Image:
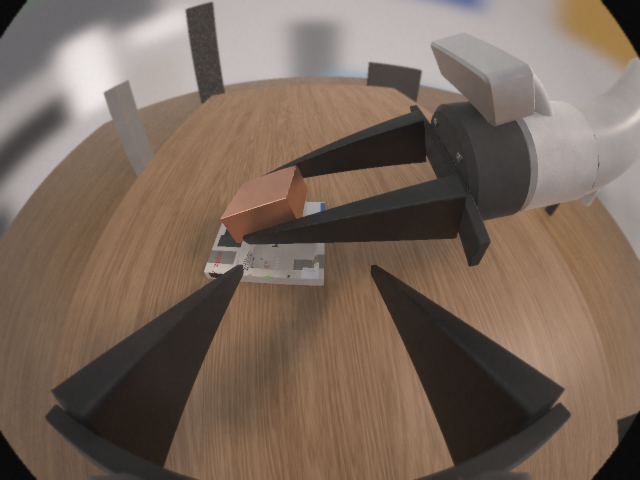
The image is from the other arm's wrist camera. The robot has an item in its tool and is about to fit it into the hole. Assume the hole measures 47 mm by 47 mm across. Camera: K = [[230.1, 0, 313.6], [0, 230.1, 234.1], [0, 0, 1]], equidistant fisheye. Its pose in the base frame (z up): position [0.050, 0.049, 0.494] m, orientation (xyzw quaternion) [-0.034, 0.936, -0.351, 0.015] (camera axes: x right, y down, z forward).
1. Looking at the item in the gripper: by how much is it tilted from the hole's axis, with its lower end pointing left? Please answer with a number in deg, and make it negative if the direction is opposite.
-17
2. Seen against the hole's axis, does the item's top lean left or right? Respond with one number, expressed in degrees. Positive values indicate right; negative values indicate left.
-17
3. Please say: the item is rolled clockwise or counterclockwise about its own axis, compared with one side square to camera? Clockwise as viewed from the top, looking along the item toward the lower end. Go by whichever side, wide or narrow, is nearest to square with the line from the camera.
clockwise
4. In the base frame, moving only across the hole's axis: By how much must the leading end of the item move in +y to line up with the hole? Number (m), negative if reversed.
+0.0032
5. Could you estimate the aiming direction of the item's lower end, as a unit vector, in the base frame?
[-0.35, 0.13, -0.93]
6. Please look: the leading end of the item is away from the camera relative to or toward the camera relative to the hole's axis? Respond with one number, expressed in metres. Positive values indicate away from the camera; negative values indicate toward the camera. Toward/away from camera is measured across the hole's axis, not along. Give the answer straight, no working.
+0.0045
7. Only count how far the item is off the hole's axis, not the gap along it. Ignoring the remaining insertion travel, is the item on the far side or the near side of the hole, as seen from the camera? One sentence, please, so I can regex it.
It is on the far side.
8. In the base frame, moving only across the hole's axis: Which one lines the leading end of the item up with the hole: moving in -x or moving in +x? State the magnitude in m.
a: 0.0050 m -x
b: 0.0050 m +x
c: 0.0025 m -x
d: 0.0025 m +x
a
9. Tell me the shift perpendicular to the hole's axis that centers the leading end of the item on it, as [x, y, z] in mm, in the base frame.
[-5.0, 3.2, 0.0]
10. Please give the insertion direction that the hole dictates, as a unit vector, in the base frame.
[0.00, 0.00, -1.00]
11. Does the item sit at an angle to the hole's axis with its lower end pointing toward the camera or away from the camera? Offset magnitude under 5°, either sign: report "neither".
toward
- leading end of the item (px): (273, 214)
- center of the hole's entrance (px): (284, 241)
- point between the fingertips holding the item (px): (252, 208)
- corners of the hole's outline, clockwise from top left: (260, 219), (316, 220), (313, 269), (247, 266)
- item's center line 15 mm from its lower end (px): (264, 196)
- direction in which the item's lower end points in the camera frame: [0.34, 0.73, 0.59]
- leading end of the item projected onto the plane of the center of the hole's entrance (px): (278, 238)
